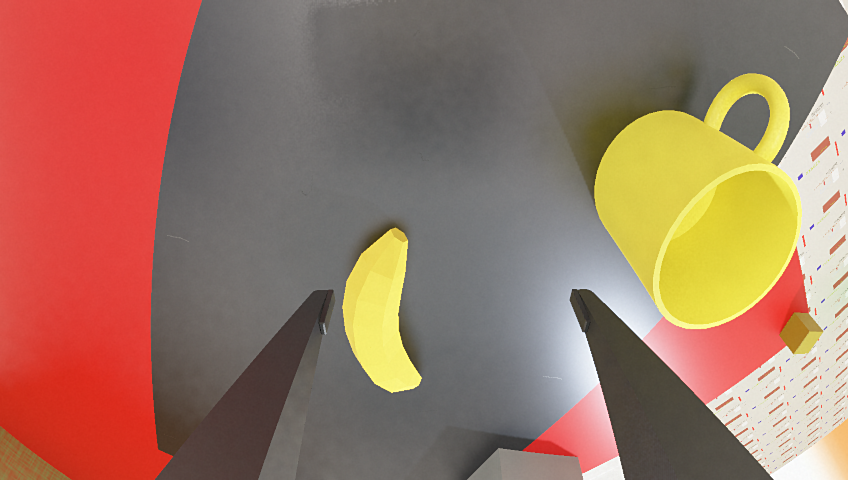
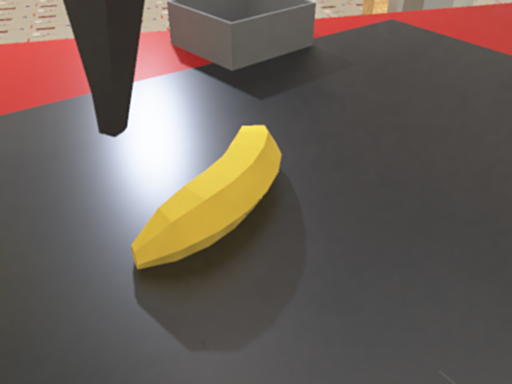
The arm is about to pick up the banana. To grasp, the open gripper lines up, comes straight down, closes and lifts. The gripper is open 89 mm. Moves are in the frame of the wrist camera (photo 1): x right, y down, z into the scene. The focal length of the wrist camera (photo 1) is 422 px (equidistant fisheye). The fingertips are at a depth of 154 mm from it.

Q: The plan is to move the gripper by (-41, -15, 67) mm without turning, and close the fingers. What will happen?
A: The fingers miss it, and close on air.

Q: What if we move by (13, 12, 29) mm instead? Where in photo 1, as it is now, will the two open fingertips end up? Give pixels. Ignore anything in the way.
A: (377, 312) and (573, 310)

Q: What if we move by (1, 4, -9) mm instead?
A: (333, 308) and (581, 306)
